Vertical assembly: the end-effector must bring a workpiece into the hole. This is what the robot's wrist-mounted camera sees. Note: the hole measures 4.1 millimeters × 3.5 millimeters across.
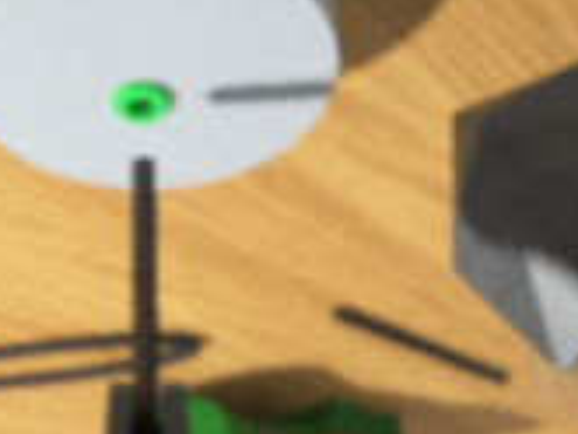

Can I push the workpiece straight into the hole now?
No. Twist the workpiece 2.5° clockwise, as seen from its rear end. Then guide it straight in.
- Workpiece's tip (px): (143, 162)
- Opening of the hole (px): (141, 108)
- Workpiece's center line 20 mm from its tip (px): (145, 320)
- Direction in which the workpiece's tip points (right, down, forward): [-0.01, -0.94, 0.33]
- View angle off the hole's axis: 53.1°
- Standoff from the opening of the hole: 7 mm
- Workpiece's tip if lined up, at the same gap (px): (141, 161)
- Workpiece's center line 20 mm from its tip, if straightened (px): (143, 320)
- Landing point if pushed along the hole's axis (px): (143, 109)
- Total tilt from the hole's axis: 0.6°
